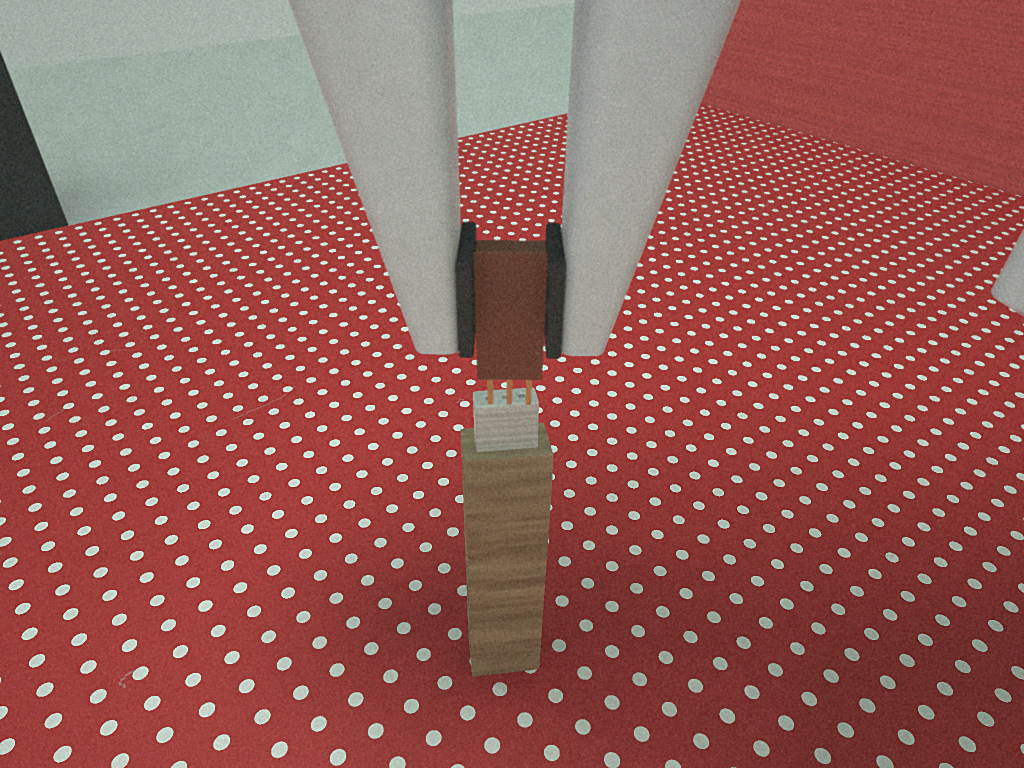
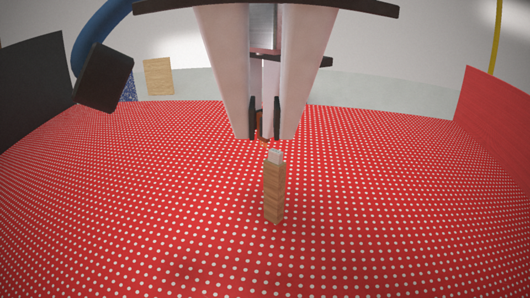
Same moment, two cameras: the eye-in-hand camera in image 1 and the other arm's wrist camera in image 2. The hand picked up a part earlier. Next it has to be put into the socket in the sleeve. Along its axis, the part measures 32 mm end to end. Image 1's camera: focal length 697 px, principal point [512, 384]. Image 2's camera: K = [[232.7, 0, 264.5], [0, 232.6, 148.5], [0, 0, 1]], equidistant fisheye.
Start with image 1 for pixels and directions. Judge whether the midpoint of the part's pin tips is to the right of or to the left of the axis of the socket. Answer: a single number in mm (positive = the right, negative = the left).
+0.7
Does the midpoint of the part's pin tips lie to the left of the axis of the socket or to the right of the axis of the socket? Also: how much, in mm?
0.7 mm right
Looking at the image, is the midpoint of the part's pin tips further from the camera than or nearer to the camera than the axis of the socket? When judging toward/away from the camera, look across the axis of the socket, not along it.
Nearer
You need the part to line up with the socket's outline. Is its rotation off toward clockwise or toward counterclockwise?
It's off toward clockwise.
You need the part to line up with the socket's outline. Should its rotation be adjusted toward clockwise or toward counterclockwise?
It should be adjusted toward counterclockwise.
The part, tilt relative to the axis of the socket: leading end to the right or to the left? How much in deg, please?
0°
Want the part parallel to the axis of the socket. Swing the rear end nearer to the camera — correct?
No
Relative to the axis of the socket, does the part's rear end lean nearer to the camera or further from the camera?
Nearer
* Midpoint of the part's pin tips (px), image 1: [509, 402]
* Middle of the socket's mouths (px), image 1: [505, 396]
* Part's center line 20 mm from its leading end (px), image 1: [510, 309]
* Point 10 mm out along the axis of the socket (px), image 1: [505, 355]
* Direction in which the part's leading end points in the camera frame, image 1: [-0.01, 0.80, 0.60]
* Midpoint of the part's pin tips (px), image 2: [263, 147]
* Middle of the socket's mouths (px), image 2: [275, 150]
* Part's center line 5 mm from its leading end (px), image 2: [263, 142]
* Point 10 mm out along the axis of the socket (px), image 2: [276, 141]
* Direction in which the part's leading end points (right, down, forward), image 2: [0.01, 0.86, 0.52]
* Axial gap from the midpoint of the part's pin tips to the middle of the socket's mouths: 9.5 mm
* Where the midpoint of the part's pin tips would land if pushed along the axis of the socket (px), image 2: [262, 156]
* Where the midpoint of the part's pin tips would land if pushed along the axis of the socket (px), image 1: [509, 444]
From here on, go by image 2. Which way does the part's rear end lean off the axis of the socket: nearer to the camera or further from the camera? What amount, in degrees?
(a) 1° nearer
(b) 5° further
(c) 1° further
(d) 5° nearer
d
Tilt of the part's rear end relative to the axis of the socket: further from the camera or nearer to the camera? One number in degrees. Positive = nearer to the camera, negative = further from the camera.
+5
